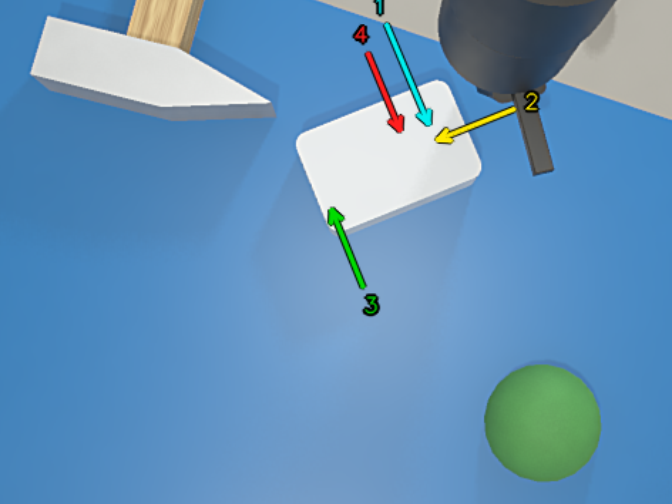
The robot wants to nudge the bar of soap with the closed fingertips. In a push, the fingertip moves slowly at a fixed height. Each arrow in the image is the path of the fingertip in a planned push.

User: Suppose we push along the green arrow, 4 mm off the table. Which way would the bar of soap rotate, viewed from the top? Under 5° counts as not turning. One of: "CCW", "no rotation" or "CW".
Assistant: CW
